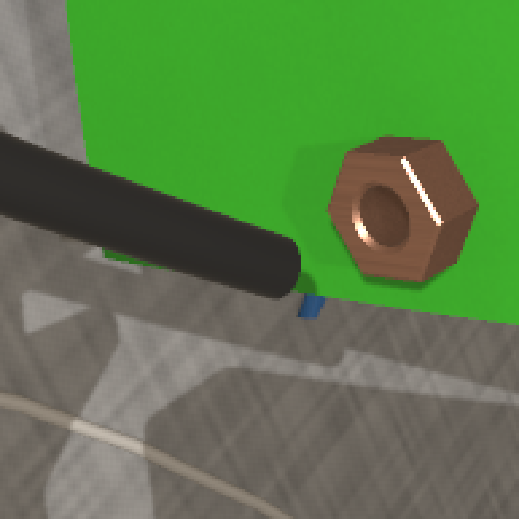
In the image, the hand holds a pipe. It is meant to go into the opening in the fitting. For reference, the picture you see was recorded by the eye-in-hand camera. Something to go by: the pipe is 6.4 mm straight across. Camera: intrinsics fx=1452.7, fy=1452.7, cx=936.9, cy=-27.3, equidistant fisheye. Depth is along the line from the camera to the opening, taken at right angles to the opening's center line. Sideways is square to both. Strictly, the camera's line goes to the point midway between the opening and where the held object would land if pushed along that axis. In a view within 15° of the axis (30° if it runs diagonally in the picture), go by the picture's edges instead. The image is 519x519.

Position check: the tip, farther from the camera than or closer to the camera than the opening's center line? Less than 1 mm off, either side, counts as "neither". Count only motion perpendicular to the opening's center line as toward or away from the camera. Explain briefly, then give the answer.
Tip at x=277, y=267, opening at x=380, y=218
Gap along the axis ≈ 17.0 mm
Pushed straight in, it lands at x=380, y=217
Its miss has a component of 0.3 px closer to the camera
Scale that way ≈ 6.77 px/mm
Offset = 0.3 / 6.77 = 0.0 mm
Final answer: neither
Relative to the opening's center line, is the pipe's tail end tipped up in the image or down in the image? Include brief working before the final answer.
Tip at x=277, y=267
30 mm back along its center line: x=43, y=189
If it were straight, that would be at x=50, y=377
The difference has a component of 172.1 px up in the image
At about 12.32 px/mm, that's 172.1 / 12.32 = 14.0 mm
Its tail end leans asin(14.0 / 30) = 28° that way, so its tip points down in the image
Final answer: up
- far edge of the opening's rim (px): x=360, y=228
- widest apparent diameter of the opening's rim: 64 px
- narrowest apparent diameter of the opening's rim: 46 px
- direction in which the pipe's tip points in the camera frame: [0.30, 0.36, 0.88]
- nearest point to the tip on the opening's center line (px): x=277, y=268
